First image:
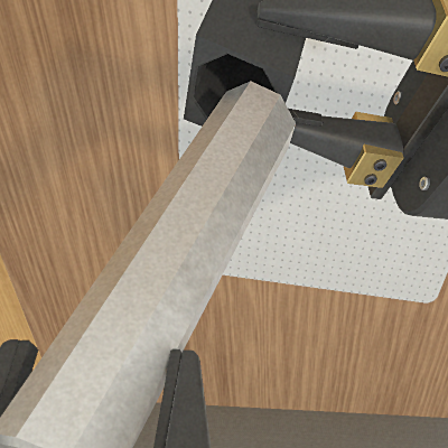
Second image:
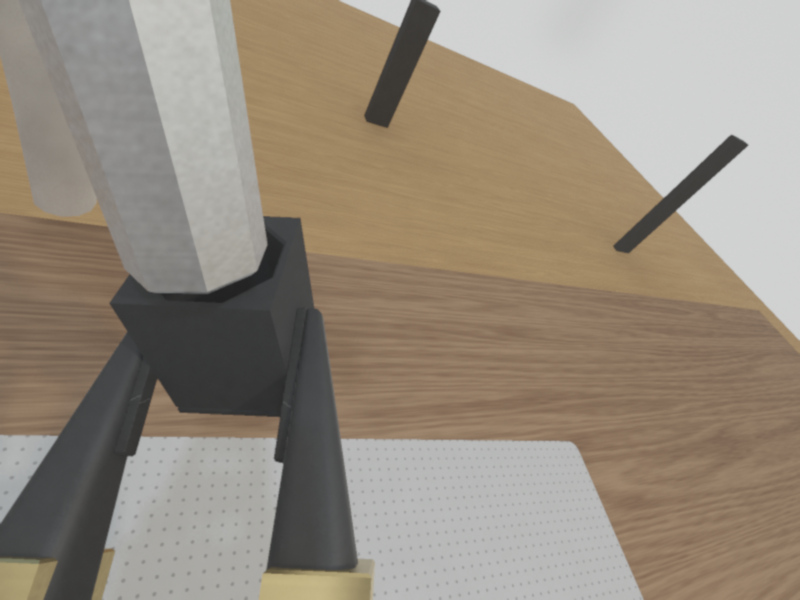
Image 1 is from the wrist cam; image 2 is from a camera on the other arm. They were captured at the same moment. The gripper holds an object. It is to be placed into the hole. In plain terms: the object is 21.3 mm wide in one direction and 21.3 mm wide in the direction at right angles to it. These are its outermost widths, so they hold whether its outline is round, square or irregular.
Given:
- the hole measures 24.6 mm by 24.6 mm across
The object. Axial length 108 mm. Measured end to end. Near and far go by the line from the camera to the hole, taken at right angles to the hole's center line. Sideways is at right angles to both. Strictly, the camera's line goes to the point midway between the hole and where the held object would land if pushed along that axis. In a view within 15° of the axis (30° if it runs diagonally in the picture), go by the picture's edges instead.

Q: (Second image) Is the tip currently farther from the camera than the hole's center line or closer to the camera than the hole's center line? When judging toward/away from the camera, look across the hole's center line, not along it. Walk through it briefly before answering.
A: The second image: tip at (201, 261), hole at (216, 255)
The first image: tip at (259, 118), hole at (235, 99)
Let g be the gap along the axis, d the offset away from the second image's camera, and s the offset to the right in the second image
s ≈ -2.8 mm
In the second image it looks -0.4 mm out along the axis: 0.8 g + 0.6 d + 0.01 s = -0.4
In the first image it looks 8.2 mm across the axis (right is positive): -0.82 d - 0.57 s = 8.2
Solving: g = 5.6 mm, d = -8.1 mm
Answer: closer

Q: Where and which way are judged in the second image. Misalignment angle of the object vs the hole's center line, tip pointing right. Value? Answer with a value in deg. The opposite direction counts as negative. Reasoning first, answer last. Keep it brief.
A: Tip at (201, 261)
30 mm back along its center line: (151, 71)
If it were straight, that would be at (131, 80)
The difference has a component of 21.8 px right
At about 8.45 px/mm, that's 21.8 / 8.45 = 2.6 mm
Its tail end leans asin(2.6 / 30) = 5° that way, so its tip points left
Answer: -5

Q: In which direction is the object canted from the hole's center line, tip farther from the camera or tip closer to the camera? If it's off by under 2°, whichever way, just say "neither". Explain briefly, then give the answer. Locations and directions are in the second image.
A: If it were straight, the object would be seen about 53° from end-on
It's seen about 60° from end-on
Its tail end leans 60 - 53 = 7° farther from the camera, so its tip points closer to the camera
Answer: closer
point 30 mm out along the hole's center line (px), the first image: (209, 170)
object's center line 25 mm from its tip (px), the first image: (227, 172)
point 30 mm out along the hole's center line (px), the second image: (161, 99)
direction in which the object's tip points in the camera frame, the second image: [-0.05, 0.80, 0.60]
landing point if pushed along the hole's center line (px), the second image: (210, 284)
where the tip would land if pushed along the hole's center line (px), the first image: (263, 106)
